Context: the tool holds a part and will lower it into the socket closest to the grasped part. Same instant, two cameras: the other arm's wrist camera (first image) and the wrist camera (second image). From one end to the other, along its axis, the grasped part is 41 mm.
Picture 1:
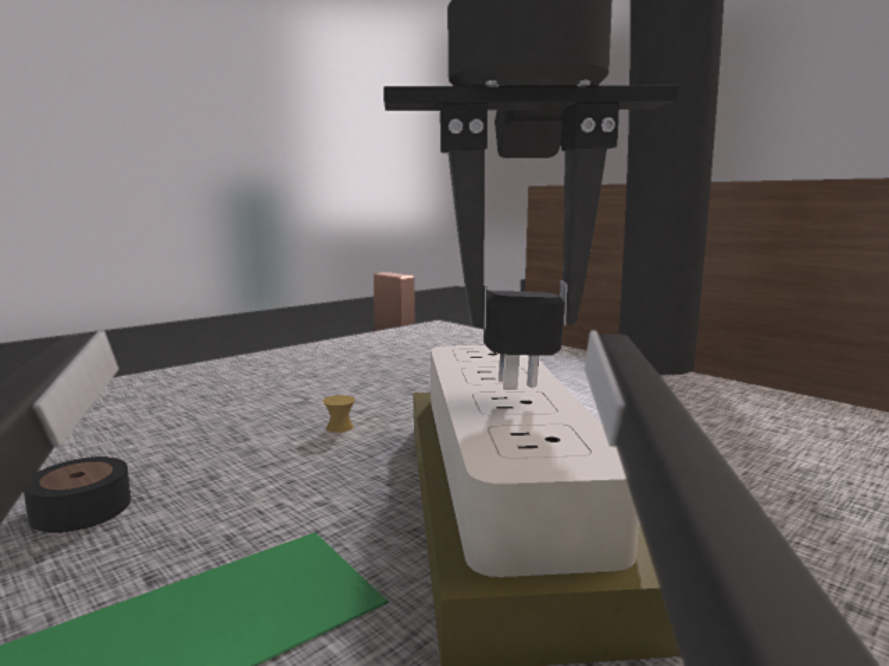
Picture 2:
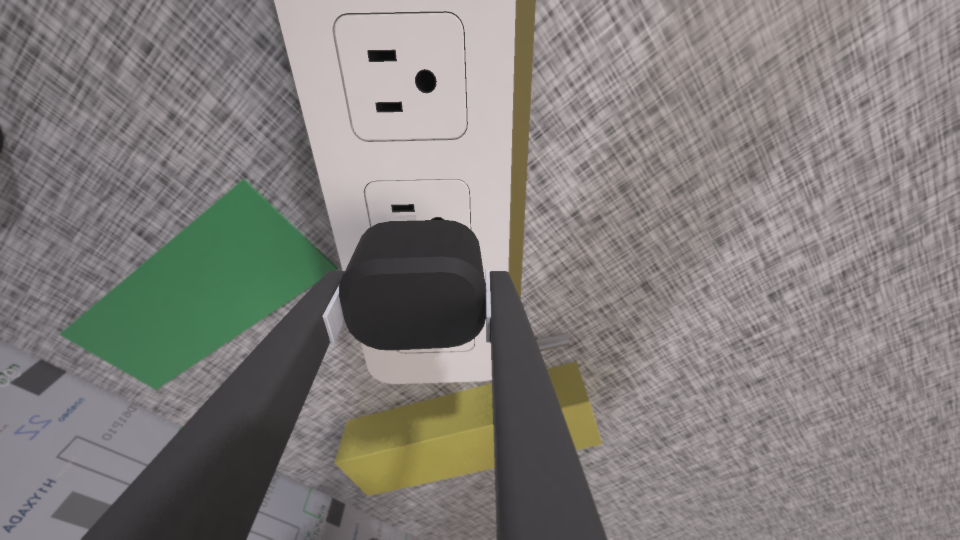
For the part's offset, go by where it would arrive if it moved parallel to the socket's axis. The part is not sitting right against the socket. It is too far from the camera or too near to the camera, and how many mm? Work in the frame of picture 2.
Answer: Too near to the camera, by 1 mm.
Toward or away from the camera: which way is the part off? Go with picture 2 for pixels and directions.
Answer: Toward the camera
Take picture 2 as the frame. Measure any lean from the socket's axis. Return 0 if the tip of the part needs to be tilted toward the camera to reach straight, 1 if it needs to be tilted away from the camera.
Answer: 0
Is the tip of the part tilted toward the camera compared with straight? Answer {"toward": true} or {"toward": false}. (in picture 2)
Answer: {"toward": false}
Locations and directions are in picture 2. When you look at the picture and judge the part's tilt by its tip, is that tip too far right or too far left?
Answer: The tip is too far left.
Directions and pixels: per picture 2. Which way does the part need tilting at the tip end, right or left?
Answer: Right
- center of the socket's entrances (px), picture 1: (513, 402)
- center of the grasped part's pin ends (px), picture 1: (518, 386)
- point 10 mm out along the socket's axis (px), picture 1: (514, 381)
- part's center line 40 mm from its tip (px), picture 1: (524, 297)
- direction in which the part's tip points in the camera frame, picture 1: [-0.05, 0.98, 0.17]
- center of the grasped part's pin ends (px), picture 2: (424, 235)
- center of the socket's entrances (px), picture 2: (420, 225)
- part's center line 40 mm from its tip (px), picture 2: (414, 309)
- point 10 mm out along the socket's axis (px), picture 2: (417, 239)
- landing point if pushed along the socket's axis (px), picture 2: (427, 224)
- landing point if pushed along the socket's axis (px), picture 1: (518, 402)
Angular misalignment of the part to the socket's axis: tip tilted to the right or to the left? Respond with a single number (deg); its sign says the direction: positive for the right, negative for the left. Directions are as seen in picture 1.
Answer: -2
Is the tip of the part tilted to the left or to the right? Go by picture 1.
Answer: The tip is tilted to the left.
